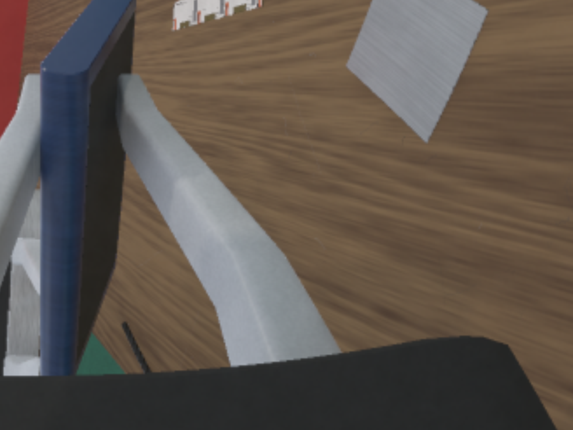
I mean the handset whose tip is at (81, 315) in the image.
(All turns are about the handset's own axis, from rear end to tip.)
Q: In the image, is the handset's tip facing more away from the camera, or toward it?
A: away
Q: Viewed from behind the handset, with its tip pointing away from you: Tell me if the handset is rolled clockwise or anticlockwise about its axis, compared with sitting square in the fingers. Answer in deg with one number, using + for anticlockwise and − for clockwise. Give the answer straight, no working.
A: -19
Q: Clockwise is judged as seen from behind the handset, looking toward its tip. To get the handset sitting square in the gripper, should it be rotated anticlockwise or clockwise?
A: anticlockwise
